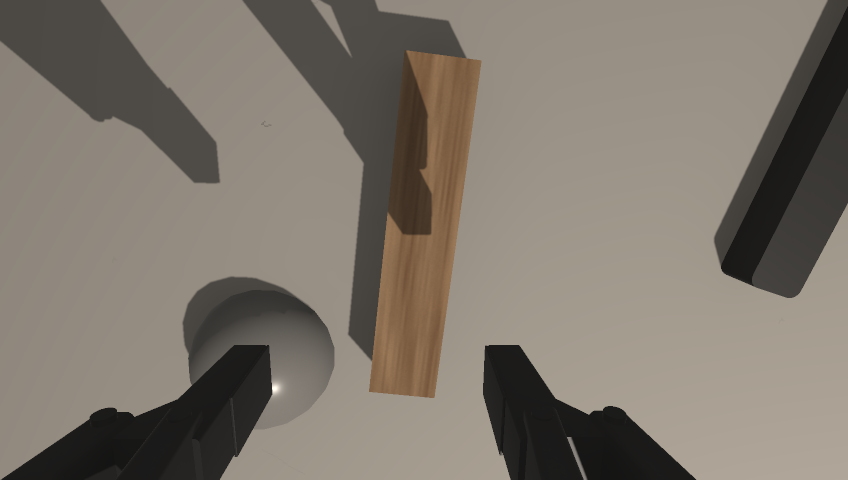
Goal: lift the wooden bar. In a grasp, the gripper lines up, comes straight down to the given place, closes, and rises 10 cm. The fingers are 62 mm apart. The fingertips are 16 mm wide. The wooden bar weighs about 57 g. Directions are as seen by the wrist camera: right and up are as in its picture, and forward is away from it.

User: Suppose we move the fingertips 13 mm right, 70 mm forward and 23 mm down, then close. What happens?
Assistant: It's held firmly, and lifts cleanly.

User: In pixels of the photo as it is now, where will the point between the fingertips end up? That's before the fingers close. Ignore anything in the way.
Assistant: (423, 375)

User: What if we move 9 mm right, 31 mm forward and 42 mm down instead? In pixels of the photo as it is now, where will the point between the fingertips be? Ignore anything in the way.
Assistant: (411, 460)

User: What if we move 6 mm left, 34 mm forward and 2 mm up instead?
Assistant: (371, 336)

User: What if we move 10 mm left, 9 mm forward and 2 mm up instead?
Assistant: (348, 356)

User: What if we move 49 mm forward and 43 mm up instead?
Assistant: (390, 227)

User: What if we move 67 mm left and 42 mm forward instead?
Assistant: (215, 338)

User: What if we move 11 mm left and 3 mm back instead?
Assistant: (339, 372)

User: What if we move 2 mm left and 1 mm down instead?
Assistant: (372, 373)
